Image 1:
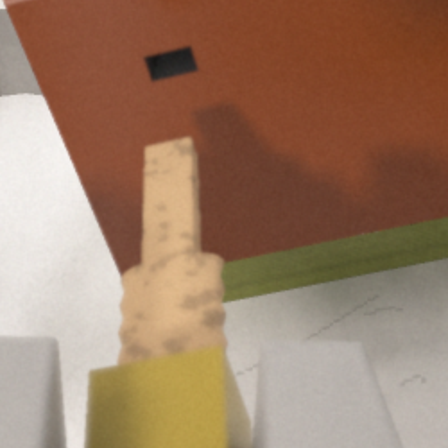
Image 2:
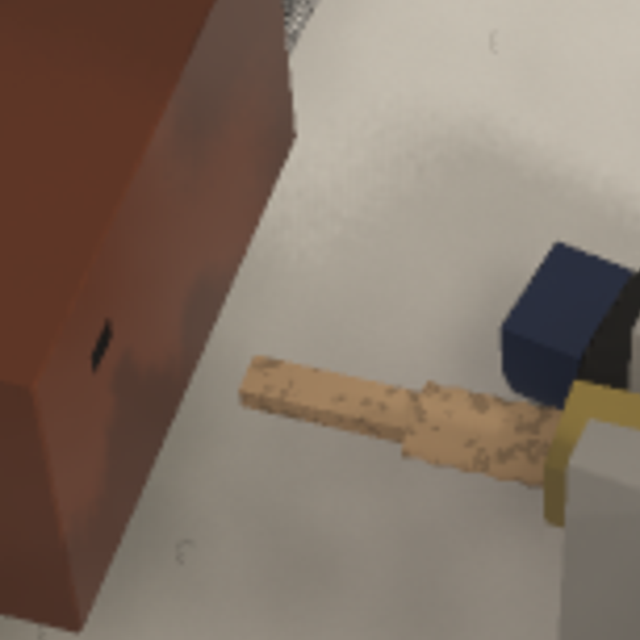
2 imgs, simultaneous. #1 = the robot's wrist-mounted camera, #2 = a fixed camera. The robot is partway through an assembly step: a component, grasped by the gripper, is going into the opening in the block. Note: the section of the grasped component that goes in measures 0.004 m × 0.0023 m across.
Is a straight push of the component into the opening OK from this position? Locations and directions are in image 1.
Yes. It's lined up and straight, so push it straight in.
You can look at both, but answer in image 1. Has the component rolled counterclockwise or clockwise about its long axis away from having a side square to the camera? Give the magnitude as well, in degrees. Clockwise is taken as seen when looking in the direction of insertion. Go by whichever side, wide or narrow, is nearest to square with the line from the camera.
16 deg counterclockwise
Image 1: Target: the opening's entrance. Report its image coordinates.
(171, 64)
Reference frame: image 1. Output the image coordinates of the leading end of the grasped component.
(171, 151)
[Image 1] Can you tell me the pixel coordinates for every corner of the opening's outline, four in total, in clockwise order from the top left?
(143, 57), (190, 45), (198, 70), (151, 82)
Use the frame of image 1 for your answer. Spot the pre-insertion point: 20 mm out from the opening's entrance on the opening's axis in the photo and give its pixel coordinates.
(170, 202)
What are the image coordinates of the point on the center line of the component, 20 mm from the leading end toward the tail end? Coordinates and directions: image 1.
(171, 320)
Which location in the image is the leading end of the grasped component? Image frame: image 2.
(247, 380)
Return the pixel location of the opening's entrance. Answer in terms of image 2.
(101, 345)
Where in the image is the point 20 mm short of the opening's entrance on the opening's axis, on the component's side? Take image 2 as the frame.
(325, 397)
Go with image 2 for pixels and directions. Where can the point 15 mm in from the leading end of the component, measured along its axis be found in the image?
(417, 419)
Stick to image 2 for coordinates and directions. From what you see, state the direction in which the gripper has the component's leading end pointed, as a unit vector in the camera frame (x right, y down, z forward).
[-0.95, -0.21, 0.23]
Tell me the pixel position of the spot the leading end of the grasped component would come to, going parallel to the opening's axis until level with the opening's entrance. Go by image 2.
(101, 347)
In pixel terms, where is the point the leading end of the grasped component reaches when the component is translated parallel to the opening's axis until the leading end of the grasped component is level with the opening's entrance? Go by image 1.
(171, 65)
